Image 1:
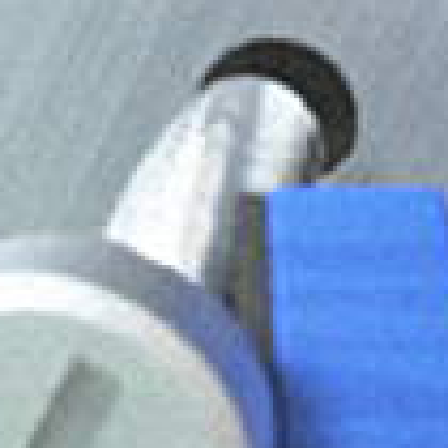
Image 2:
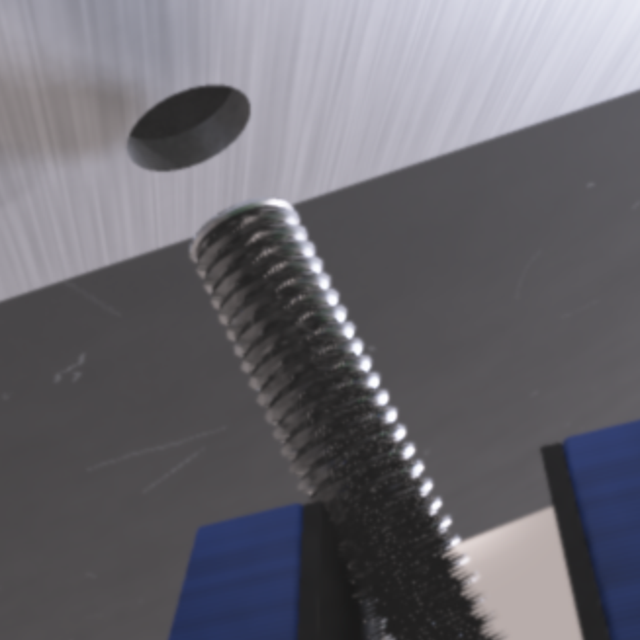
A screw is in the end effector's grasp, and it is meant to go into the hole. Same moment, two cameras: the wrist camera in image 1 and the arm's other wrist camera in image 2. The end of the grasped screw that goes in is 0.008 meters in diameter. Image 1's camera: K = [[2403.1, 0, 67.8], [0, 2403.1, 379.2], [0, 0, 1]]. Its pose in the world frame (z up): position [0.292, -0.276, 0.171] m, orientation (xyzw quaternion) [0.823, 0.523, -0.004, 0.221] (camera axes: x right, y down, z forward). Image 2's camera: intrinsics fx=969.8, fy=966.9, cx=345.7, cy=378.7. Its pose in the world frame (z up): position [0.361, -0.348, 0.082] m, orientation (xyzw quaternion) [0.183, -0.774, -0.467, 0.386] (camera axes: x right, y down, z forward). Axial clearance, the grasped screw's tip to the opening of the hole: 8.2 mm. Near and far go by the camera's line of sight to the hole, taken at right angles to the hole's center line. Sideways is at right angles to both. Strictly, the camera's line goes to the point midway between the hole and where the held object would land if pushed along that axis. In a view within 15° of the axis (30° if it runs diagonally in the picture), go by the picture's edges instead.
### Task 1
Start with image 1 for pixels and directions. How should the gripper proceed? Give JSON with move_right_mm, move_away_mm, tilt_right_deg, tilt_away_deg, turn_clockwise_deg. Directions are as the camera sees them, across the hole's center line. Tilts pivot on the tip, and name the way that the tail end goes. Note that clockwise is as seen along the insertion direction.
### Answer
{"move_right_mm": 0.4, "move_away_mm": 0.6, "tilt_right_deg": 0, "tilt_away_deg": 0, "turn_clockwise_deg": 0}
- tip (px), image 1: (248, 148)
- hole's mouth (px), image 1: (274, 120)
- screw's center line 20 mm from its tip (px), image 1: (171, 271)
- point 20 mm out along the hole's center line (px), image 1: (206, 231)
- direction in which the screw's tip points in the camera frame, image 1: [0.24, -0.36, 0.90]
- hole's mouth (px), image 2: (189, 130)
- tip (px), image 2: (240, 228)
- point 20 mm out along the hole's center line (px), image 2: (307, 374)
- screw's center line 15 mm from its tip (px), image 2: (332, 418)
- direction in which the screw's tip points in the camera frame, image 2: [-0.43, -0.86, 0.27]
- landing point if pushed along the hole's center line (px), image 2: (194, 134)
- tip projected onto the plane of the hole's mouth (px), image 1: (273, 107)
